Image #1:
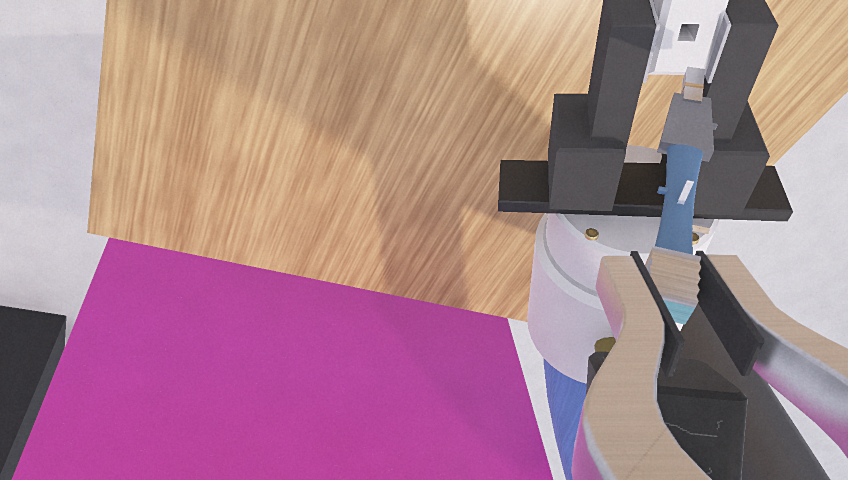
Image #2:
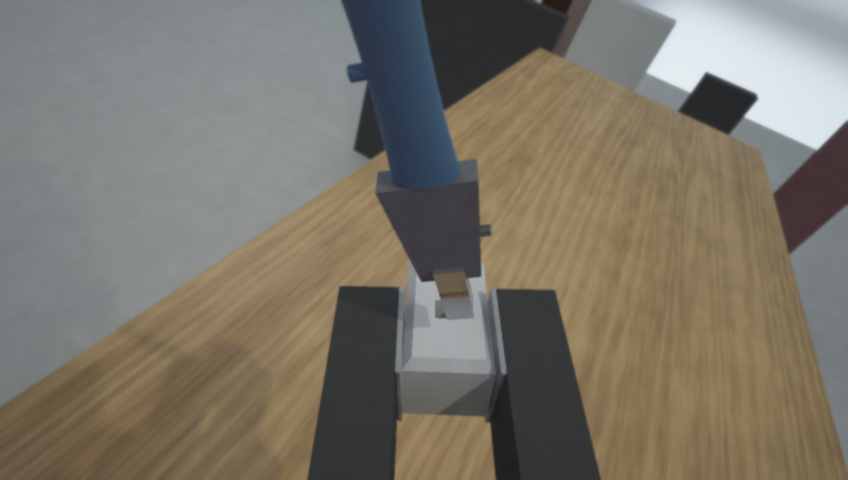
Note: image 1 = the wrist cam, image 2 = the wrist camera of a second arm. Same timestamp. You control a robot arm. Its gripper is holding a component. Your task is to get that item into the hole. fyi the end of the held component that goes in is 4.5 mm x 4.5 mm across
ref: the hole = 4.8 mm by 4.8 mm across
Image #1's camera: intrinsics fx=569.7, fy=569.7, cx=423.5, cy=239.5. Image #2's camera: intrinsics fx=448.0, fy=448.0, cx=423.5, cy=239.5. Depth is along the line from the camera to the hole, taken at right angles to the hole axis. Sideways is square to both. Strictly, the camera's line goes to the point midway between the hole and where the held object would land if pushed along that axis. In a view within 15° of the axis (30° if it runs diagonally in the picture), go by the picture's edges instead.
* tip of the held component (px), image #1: [693, 74]
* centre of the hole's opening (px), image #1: [688, 32]
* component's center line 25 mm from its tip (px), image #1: [686, 135]
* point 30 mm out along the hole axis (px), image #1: [715, 82]
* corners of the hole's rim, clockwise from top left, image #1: [681, 24], [699, 24], [694, 41], [677, 41]
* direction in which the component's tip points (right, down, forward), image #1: [0.33, -0.77, 0.55]
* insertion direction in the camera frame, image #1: [0.13, -0.66, 0.74]
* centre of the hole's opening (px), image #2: [447, 309]
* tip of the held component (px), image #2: [460, 308]
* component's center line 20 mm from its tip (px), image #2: [441, 234]
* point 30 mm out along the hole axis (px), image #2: [459, 178]
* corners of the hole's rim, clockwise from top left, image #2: [435, 299], [458, 300], [459, 319], [435, 318]
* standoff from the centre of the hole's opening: 9 mm
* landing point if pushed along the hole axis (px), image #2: [456, 341]
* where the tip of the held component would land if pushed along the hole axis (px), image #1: [686, 59]

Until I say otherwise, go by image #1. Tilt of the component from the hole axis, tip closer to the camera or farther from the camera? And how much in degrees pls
2° closer

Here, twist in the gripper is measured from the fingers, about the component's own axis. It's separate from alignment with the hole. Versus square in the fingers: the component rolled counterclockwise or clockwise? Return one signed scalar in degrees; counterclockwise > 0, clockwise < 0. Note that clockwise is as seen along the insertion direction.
3

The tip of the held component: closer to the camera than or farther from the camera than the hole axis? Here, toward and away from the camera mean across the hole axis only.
farther

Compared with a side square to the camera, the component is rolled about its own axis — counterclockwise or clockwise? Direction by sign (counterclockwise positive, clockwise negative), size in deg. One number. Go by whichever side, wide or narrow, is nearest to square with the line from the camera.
-11

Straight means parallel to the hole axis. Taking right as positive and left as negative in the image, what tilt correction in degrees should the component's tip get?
-17°

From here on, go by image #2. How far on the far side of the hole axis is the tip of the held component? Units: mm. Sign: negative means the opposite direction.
-8
